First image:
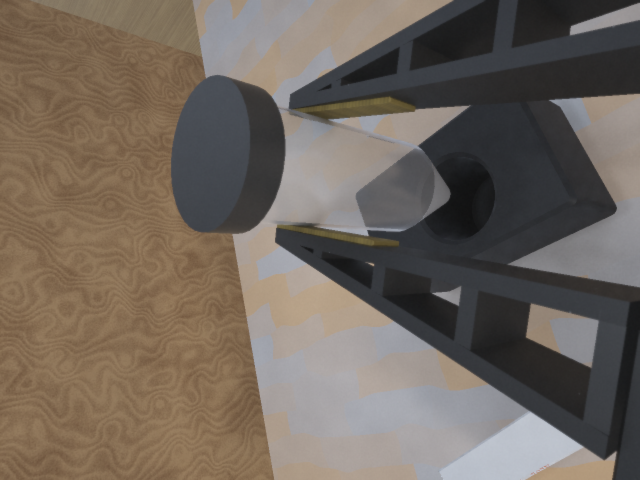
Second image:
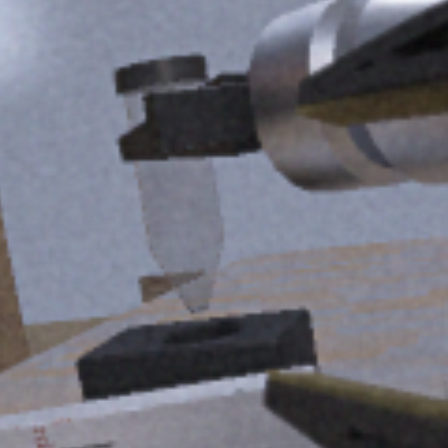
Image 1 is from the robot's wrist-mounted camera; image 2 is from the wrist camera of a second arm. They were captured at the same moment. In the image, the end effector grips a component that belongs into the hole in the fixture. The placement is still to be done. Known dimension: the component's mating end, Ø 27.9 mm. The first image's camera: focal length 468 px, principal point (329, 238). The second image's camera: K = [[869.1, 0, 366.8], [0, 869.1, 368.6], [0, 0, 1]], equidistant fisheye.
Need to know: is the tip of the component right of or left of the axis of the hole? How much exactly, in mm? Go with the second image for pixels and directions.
right, 1 mm
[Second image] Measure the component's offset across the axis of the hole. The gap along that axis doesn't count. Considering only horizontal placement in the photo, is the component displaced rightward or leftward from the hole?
It's displaced rightward.
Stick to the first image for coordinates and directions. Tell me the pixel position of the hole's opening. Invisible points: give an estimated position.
(453, 198)
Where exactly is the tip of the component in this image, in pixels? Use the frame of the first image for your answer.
(441, 194)
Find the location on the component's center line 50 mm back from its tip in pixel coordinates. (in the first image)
(340, 177)
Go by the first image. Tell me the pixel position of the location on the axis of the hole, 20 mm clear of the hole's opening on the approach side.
(420, 193)
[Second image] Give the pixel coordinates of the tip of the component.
(198, 310)
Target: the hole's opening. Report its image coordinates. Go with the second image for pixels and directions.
(200, 333)
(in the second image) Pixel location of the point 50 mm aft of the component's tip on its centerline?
(175, 175)
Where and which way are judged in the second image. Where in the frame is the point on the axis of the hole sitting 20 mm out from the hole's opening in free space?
(191, 280)
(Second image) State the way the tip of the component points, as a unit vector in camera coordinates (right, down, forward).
[0.13, 0.95, 0.27]
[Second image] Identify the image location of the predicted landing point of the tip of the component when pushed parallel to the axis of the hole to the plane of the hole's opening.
(202, 332)
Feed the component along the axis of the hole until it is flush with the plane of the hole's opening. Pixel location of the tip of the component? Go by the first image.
(454, 196)
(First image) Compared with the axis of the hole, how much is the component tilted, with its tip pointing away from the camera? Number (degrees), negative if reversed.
0
